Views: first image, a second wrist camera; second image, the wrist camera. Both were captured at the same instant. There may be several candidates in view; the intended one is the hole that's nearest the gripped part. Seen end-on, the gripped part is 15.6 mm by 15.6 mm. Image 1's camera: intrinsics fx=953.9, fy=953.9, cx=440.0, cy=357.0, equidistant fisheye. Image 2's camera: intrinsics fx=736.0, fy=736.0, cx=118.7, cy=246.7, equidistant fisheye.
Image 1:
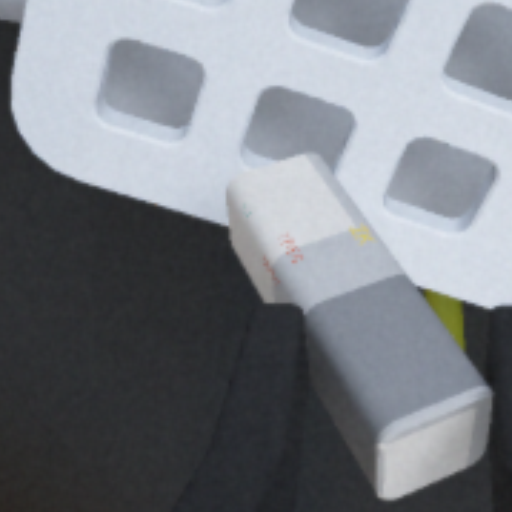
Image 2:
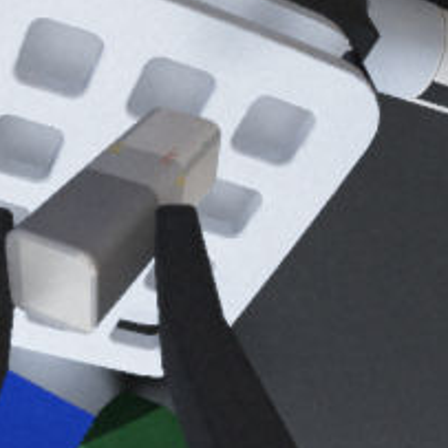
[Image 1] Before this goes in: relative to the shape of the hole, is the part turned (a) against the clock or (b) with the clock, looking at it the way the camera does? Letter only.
a
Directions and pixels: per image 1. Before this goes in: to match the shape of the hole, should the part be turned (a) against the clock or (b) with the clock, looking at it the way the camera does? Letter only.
b
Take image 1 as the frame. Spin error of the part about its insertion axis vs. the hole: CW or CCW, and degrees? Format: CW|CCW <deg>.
CCW 22
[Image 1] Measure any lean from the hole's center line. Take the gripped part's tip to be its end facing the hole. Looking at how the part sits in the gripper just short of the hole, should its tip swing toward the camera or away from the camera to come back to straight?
Its tip should swing 2° away from the camera.
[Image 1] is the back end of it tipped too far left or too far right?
right
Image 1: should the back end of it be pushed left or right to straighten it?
left
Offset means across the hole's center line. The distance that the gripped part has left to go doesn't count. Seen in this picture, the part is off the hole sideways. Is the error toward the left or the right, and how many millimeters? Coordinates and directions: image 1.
Toward the left, 1.2 mm
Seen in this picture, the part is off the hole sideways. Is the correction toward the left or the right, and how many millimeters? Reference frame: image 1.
Toward the right, 1.2 mm
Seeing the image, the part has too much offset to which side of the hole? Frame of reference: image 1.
The left
